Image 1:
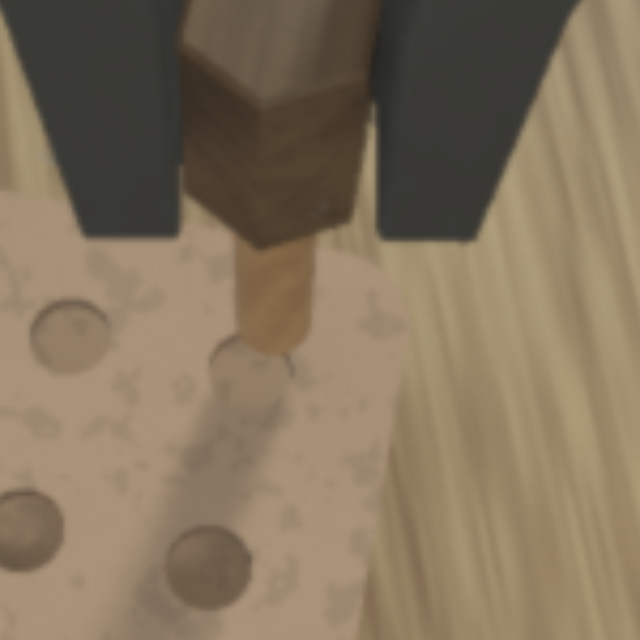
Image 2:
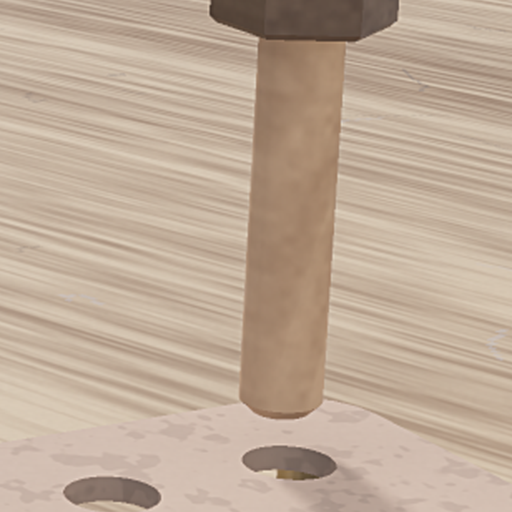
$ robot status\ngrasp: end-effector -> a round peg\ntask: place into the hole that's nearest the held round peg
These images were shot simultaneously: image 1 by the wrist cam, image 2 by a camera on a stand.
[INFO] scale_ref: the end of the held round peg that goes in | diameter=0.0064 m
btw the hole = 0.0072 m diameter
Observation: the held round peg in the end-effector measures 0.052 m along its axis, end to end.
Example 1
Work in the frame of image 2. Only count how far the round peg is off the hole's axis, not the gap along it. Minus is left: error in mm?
-1.0 mm
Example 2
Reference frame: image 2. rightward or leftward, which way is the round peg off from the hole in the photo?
leftward
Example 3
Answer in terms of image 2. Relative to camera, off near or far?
Far
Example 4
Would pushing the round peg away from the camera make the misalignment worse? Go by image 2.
Yes
